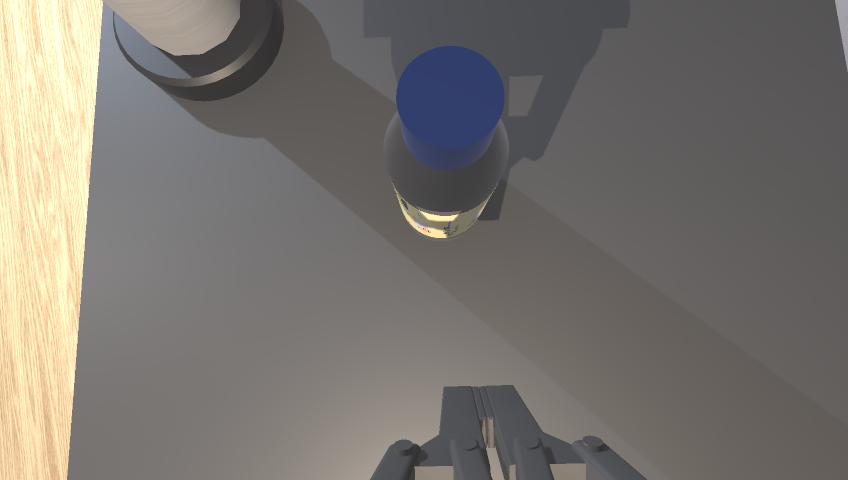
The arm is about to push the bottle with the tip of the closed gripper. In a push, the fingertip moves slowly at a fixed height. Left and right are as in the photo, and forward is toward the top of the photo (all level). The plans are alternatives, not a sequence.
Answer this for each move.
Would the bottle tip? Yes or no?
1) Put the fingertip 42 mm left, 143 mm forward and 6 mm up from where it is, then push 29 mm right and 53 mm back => Yes
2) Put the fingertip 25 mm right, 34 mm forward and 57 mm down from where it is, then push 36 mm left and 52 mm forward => No
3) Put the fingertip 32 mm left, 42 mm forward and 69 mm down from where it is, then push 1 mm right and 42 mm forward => No
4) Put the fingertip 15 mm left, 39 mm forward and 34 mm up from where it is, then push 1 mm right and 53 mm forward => Yes
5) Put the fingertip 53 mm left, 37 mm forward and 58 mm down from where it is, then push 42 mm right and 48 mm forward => No
